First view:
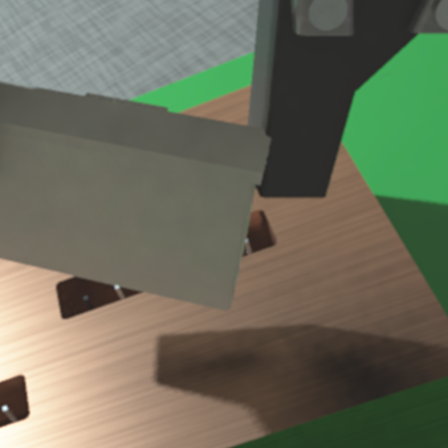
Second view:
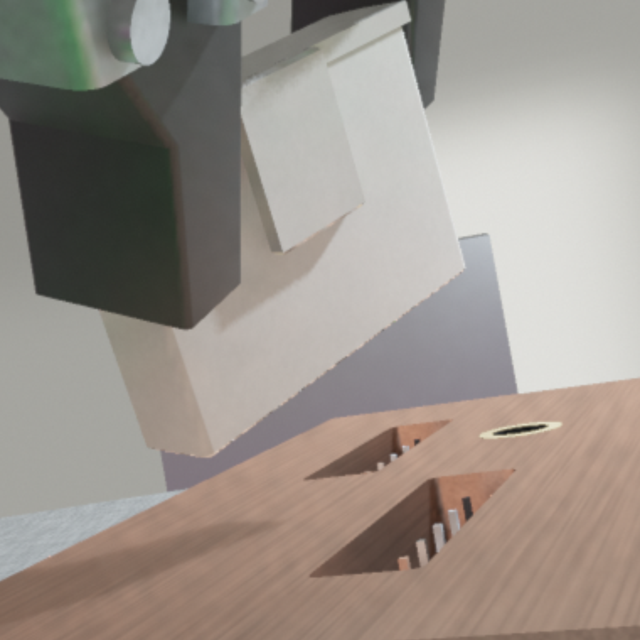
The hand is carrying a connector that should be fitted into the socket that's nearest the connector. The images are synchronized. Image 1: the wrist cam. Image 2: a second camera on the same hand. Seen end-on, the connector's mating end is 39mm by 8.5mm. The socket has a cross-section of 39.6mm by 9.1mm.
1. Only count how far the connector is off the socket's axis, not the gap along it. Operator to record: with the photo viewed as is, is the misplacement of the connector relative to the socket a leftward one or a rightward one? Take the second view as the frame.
Leftward
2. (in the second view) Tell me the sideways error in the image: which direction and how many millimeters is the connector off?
Left, 7 mm
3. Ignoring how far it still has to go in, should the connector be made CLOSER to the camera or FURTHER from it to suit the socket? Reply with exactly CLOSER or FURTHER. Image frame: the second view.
CLOSER
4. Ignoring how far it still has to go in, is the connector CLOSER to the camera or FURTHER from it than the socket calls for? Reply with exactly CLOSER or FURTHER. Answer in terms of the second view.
FURTHER
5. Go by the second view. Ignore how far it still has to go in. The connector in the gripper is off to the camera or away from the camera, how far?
Away from the camera, 9 mm.
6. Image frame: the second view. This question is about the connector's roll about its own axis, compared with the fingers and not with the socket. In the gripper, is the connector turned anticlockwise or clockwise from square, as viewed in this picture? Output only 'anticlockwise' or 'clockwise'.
clockwise
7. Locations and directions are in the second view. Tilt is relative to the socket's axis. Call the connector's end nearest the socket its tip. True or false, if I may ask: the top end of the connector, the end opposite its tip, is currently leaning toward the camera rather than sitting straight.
True
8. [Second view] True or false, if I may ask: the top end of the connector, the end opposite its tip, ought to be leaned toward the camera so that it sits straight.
False
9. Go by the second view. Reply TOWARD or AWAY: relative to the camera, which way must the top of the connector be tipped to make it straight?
AWAY
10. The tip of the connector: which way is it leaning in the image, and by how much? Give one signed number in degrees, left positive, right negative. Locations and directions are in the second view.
-6.0°
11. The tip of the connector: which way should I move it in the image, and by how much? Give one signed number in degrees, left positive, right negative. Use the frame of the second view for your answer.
6.0°
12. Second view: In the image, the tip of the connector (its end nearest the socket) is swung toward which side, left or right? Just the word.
right
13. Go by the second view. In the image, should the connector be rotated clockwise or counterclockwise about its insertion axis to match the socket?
counterclockwise
